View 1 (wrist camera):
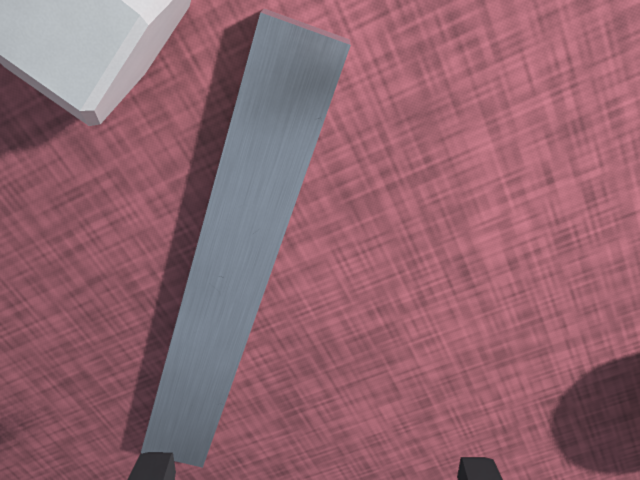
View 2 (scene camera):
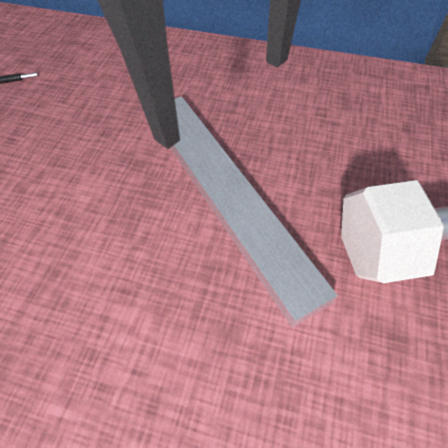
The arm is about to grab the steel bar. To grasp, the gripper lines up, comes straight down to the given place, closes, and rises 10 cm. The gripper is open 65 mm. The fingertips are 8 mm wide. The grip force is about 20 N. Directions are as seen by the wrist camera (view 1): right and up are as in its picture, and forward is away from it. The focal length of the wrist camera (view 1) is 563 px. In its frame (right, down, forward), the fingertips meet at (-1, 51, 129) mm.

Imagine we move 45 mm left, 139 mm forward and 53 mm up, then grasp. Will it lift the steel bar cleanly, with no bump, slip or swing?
No

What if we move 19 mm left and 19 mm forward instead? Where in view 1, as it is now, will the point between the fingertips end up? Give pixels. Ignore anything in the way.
(242, 435)

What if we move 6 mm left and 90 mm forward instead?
(302, 371)
